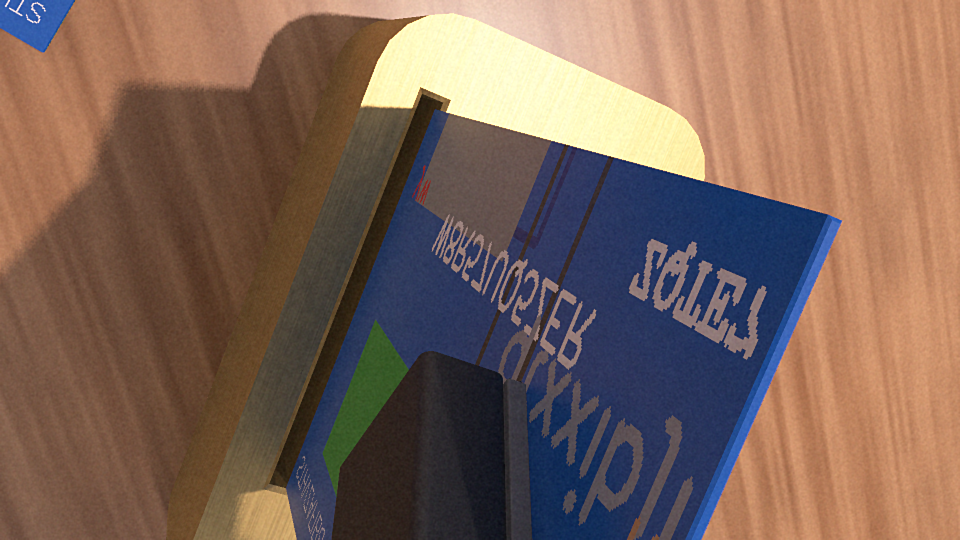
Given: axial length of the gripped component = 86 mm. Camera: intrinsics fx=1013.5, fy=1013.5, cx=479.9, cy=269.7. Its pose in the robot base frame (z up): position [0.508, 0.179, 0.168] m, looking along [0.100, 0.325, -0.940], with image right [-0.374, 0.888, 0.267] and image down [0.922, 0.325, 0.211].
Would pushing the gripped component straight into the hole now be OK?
Yes. It's lined up and straight, so push it straight in.
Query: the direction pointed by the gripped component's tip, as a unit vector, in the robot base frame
[0.00, 0.00, -1.00]
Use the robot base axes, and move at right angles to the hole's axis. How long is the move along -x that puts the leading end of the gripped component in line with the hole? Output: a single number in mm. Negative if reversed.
0
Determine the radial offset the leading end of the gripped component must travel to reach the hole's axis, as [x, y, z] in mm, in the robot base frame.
[-0.2, -0.8, 0.0]
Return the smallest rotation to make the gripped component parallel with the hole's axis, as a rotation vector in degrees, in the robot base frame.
[0, 0, 0]
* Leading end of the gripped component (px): (361, 303)
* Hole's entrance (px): (355, 297)
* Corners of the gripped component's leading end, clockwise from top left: (430, 119), (437, 121), (295, 479), (289, 478)
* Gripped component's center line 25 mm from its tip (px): (398, 358)
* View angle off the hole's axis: 16°
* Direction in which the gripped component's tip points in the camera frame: [-0.27, -0.21, 0.94]
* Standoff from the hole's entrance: 1 mm
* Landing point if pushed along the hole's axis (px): (360, 300)
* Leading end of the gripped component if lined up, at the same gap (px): (357, 300)
